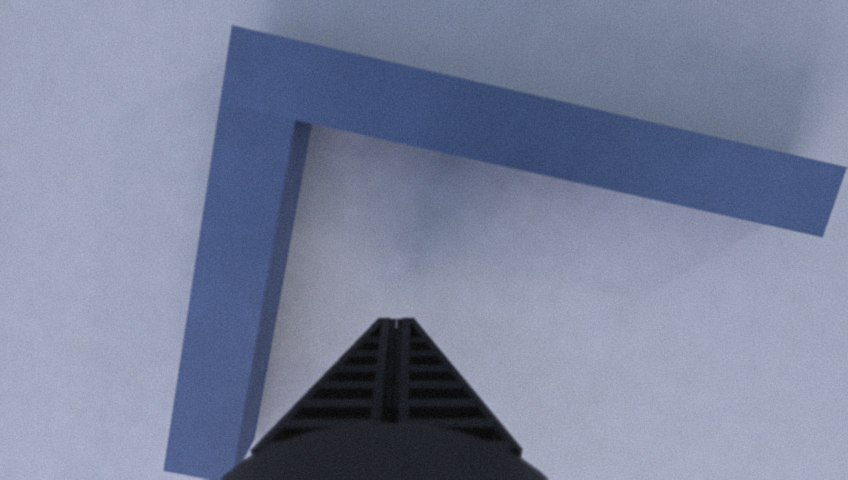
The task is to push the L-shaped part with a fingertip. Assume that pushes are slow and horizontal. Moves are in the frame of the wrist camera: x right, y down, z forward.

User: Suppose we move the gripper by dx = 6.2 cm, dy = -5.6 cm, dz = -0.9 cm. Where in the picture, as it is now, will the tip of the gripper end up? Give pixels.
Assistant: (645, 120)

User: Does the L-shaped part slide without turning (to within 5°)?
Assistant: No.

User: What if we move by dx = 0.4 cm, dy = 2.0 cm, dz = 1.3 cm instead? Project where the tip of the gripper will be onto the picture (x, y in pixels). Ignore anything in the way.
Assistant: (411, 399)

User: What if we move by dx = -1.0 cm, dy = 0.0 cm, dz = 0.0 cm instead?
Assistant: (358, 339)
